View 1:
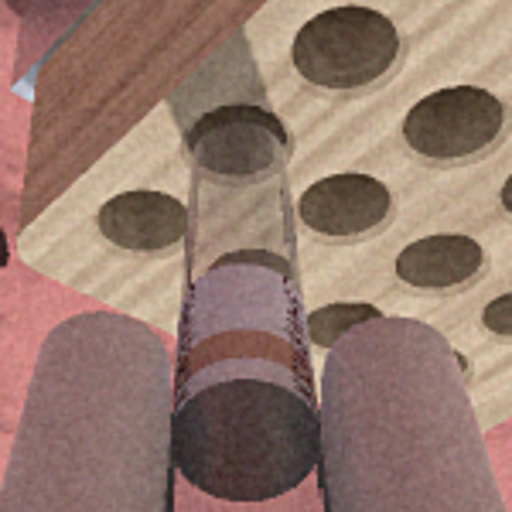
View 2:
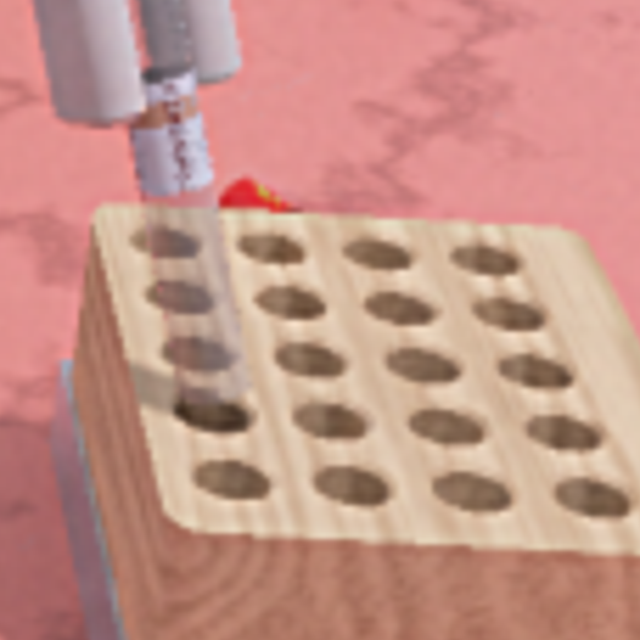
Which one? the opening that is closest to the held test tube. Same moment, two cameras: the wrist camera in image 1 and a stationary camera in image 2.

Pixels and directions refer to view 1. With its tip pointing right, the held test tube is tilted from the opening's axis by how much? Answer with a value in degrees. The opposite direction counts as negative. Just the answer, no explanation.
+1

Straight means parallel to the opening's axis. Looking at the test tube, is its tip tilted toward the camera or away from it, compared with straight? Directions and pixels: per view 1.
away

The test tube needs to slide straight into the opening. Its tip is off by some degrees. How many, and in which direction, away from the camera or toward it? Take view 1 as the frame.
22 degrees, away from the camera.
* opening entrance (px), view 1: (237, 147)
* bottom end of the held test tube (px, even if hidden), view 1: (238, 163)
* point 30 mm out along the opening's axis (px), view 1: (250, 325)
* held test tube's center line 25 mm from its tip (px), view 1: (240, 252)
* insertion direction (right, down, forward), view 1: [-0.03, -0.71, 0.70]
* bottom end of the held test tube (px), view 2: (216, 395)
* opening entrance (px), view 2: (213, 410)
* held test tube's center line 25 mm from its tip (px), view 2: (190, 261)
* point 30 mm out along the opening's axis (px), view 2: (237, 263)
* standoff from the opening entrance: 3.2 mm
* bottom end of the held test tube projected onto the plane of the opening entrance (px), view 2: (213, 410)
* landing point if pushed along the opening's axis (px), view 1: (237, 146)
